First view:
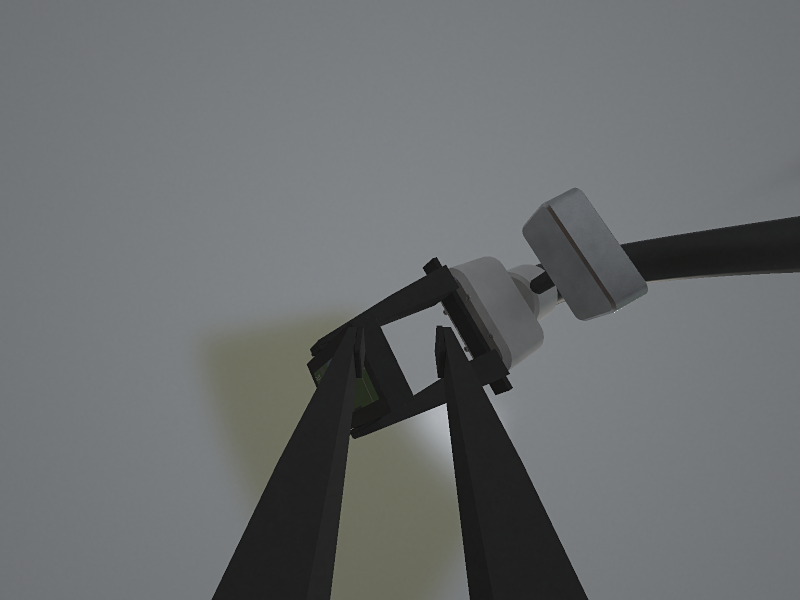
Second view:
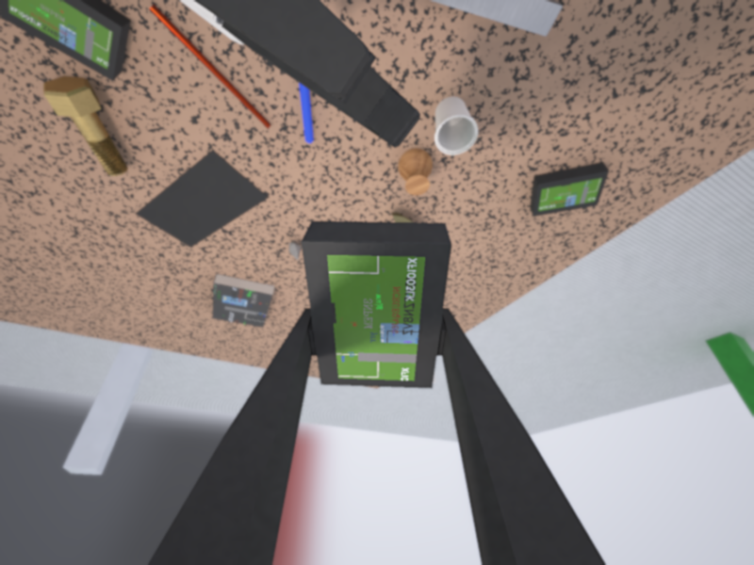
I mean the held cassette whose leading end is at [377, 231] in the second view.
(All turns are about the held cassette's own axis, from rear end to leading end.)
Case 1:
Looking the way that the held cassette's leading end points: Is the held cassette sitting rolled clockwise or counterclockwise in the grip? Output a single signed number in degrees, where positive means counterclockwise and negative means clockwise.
2

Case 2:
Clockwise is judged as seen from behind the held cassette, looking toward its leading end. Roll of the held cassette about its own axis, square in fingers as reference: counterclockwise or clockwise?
Counterclockwise

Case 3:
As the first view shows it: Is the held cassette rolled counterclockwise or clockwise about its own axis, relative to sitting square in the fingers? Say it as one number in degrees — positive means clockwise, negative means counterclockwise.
2
